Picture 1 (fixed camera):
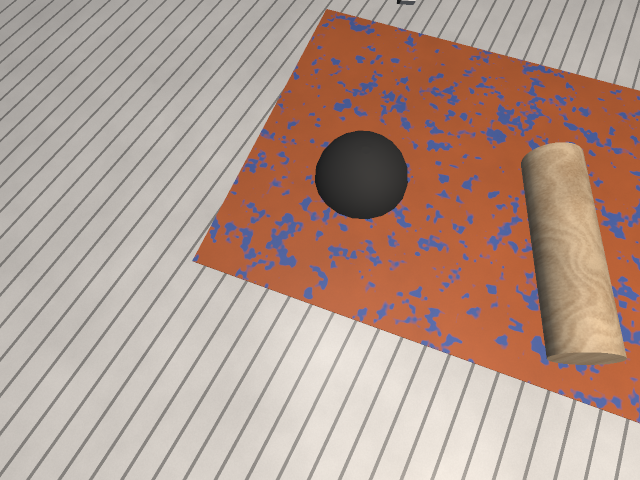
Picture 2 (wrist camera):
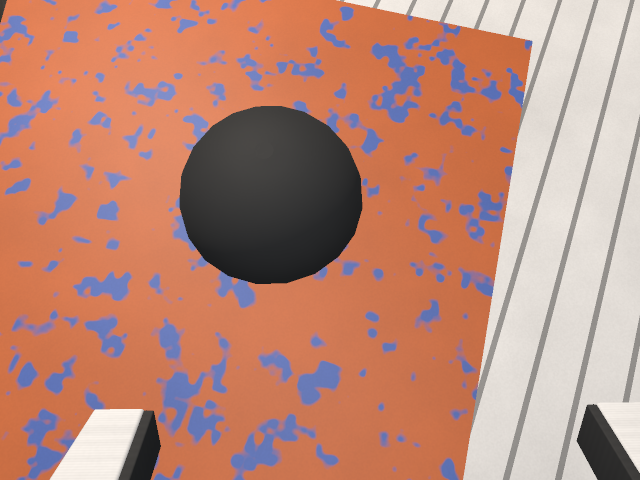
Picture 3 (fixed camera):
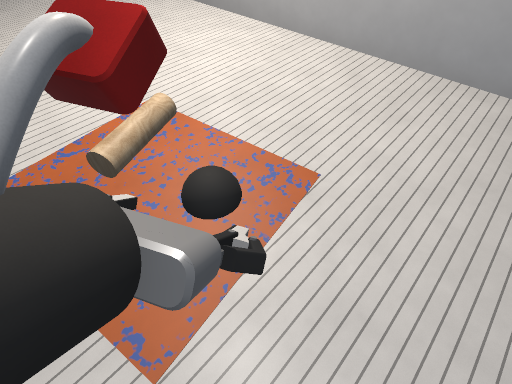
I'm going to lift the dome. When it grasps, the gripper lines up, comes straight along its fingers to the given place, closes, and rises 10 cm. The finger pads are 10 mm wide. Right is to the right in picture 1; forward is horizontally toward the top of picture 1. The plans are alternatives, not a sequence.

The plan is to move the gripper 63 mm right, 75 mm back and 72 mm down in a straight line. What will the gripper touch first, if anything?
The dome

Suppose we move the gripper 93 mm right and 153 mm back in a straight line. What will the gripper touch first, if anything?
Nothing

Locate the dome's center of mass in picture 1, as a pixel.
(362, 168)
